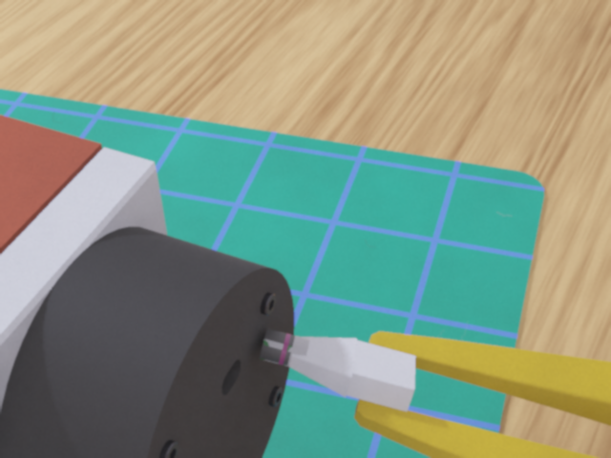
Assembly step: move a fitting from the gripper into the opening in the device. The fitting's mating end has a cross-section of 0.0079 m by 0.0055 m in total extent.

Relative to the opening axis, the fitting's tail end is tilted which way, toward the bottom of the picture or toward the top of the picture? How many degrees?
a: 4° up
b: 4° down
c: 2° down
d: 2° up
a
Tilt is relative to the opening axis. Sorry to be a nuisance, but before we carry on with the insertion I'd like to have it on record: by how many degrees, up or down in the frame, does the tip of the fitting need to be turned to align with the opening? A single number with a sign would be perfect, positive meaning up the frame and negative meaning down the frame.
+4°
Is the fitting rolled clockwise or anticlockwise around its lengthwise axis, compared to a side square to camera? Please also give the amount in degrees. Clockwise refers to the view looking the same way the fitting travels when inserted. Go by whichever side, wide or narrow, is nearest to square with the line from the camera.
anticlockwise, 31°
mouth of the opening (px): (231, 377)
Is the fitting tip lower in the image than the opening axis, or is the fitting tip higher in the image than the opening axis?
higher
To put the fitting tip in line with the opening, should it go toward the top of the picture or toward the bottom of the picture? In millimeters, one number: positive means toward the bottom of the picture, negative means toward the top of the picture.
9.2
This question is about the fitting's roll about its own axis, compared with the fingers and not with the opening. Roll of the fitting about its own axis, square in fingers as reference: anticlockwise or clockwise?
clockwise
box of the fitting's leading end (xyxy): [259, 328, 267, 358]
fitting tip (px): (263, 343)
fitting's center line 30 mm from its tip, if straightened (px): (389, 386)
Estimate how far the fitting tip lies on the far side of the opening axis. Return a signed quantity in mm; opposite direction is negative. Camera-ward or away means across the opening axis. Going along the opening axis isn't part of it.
8.2
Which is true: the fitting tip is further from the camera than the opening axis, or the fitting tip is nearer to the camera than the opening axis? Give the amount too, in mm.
further, 8.2 mm
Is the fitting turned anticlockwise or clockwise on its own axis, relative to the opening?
clockwise
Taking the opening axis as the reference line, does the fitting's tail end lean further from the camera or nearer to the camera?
further
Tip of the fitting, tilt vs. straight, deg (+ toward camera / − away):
18°
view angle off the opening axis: 69°
